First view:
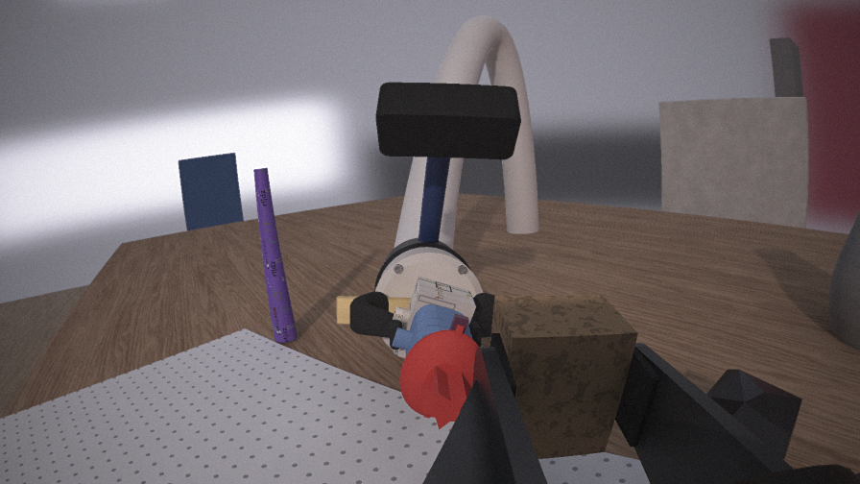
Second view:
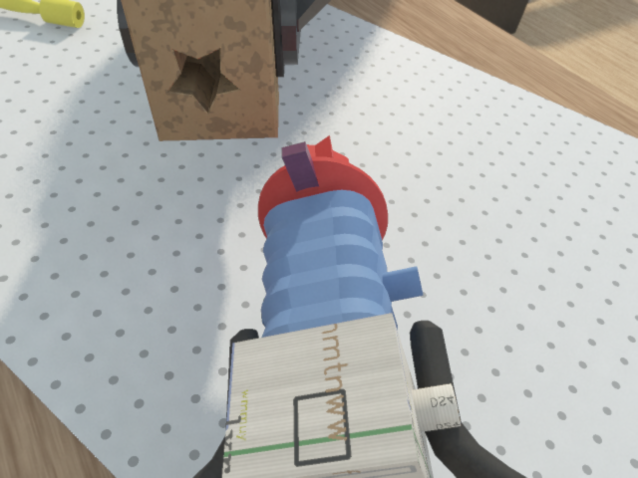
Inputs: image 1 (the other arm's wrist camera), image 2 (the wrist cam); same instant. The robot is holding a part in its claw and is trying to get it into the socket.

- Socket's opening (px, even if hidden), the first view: (544,360)
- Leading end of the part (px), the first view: (446,411)
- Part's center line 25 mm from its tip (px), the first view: (441,372)
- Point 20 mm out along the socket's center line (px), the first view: (528,328)
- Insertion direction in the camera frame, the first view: [0.04, 0.28, -0.96]
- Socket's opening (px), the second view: (201,79)
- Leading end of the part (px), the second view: (319,156)
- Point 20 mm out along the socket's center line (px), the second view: (189,125)
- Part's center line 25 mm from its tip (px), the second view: (324,227)
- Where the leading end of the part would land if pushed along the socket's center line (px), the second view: (318,150)
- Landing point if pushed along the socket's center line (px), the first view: (447,418)

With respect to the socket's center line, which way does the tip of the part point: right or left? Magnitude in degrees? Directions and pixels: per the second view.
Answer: 1° left

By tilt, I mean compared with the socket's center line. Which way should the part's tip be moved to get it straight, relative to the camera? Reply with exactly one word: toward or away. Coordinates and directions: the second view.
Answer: away

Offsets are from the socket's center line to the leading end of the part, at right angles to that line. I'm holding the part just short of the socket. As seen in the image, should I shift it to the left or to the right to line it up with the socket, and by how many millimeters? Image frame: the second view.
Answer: To the left, 29.7 mm

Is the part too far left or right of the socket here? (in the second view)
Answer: right

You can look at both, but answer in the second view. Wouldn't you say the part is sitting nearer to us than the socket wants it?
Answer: No

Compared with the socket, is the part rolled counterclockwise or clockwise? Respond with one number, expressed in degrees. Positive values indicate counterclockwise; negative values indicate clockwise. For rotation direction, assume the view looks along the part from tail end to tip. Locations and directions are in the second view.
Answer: 16

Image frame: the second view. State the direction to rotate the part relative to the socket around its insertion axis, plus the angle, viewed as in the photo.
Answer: clockwise, 16°

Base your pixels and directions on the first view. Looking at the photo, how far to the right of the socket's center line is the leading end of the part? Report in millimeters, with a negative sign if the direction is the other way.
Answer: -32.2

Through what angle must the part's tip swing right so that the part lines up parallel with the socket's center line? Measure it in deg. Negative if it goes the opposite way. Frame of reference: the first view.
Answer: -1

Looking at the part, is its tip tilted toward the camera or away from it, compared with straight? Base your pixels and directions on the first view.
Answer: toward

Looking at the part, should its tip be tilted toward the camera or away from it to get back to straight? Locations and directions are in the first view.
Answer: away
